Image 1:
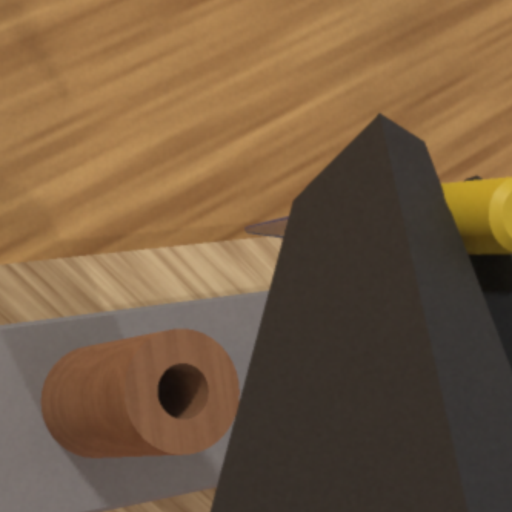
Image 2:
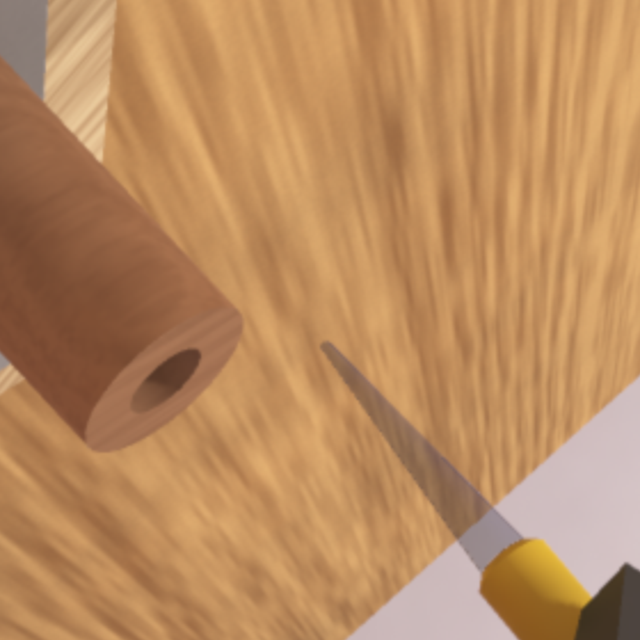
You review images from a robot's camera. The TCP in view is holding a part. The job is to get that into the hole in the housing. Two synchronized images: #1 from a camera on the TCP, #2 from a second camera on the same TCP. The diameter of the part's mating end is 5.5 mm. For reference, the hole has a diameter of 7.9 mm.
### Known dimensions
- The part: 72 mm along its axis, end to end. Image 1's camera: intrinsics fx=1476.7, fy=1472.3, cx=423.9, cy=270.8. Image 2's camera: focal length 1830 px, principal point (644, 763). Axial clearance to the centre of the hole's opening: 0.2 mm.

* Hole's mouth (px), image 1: (183, 391)
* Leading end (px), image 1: (248, 229)
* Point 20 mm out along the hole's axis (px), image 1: (251, 383)
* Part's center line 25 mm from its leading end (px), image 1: (325, 225)
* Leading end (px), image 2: (324, 344)
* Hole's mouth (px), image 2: (165, 381)
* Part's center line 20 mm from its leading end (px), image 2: (449, 492)
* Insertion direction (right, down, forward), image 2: [-0.68, -0.73, 0.02]
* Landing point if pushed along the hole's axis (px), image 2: (323, 342)
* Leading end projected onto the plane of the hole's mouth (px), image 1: (247, 230)

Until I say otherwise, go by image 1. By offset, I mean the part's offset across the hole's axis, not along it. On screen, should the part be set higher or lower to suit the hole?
lower

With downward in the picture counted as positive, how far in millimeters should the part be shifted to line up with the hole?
+20.6 mm

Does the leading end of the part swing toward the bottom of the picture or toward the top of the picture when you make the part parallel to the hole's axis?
Down

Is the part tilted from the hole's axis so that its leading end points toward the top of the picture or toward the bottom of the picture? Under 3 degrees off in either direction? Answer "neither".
Up

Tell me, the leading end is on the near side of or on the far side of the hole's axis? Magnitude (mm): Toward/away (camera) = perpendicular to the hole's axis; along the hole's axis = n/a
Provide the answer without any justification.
Far side, 15.3 mm

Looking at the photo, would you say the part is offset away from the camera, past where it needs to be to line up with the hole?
Yes

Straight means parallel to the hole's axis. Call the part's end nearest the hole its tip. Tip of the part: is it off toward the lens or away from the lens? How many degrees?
Away from the lens, 6°

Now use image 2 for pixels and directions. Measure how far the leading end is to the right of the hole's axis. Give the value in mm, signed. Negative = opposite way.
+13.1

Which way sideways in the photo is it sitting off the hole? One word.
right
